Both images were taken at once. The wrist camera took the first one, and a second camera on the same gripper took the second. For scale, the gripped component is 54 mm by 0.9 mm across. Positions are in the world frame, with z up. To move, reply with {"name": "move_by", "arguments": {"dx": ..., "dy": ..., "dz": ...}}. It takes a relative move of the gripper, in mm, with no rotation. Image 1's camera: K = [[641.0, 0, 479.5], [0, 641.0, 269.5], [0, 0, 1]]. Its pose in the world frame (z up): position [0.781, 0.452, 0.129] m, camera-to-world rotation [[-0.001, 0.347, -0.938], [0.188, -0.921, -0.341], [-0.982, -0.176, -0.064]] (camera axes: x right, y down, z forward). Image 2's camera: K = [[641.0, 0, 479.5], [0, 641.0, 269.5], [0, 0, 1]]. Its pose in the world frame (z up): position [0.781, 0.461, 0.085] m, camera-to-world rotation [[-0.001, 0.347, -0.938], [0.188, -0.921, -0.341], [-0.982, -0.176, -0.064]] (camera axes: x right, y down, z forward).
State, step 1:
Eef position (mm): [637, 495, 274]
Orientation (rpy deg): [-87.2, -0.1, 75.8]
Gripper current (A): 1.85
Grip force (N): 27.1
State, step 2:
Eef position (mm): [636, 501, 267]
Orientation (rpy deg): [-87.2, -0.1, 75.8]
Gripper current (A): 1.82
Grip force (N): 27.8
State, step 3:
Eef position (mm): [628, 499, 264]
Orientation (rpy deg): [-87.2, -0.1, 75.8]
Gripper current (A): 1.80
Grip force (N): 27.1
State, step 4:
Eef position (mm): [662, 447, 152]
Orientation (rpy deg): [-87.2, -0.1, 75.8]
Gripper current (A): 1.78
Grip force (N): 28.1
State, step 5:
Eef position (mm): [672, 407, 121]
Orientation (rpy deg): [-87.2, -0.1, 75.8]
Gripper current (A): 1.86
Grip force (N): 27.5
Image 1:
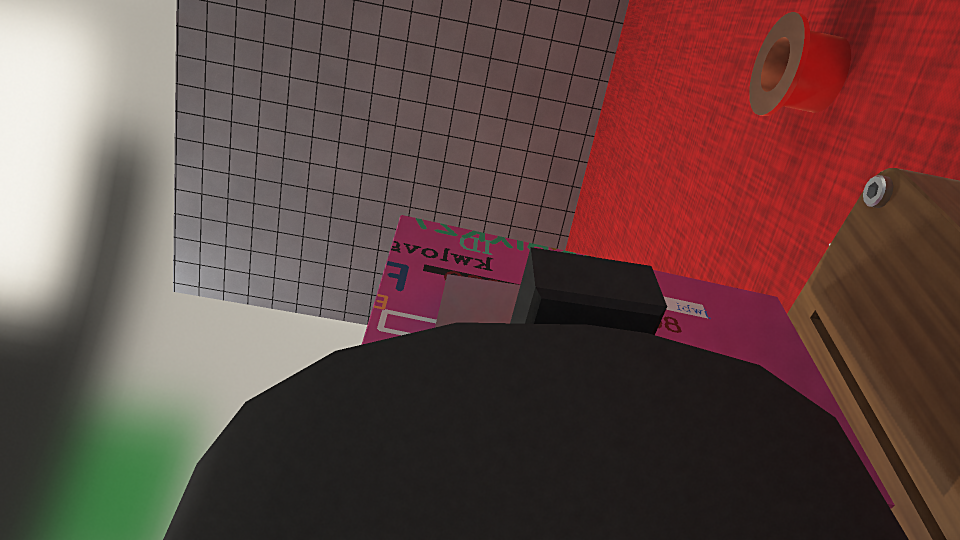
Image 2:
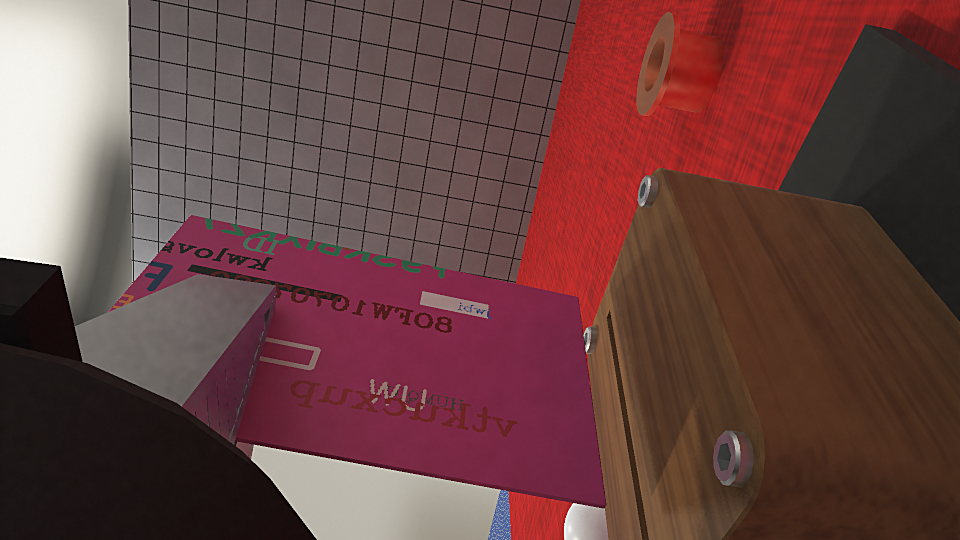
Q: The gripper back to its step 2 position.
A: {"name": "move_by", "arguments": {"dx": -36, "dy": 94, "dz": 146}}
